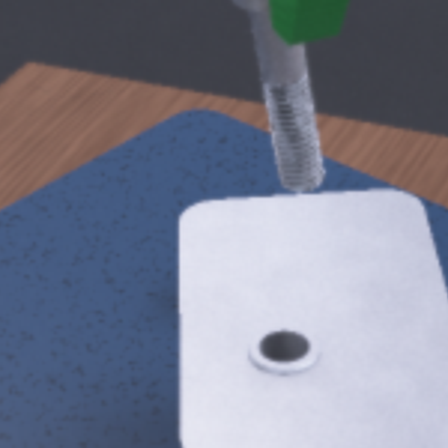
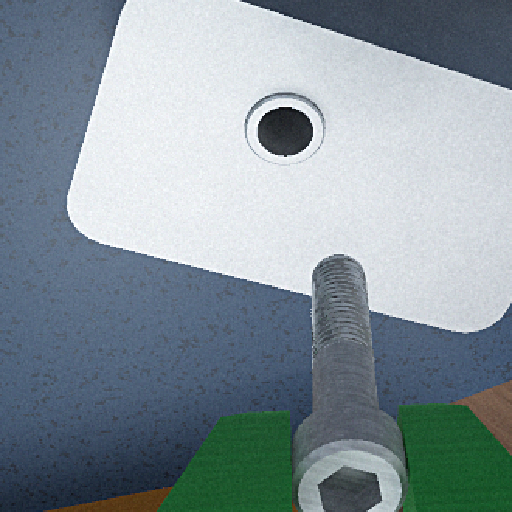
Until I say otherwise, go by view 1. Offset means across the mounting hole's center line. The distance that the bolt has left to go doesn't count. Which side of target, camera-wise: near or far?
Far.
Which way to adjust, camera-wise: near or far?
Near.
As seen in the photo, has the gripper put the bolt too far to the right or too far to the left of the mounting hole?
It has put it too far to the right.
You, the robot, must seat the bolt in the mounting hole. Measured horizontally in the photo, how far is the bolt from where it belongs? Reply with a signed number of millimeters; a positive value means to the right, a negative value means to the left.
+4.3 mm
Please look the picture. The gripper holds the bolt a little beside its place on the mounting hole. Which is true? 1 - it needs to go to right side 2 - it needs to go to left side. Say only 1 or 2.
2
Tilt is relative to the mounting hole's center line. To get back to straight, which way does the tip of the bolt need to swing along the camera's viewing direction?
Toward the camera
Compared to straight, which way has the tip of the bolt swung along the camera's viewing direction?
Away from the camera
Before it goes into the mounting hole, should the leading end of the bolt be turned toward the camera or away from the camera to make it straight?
toward
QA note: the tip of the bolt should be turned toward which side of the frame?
Left
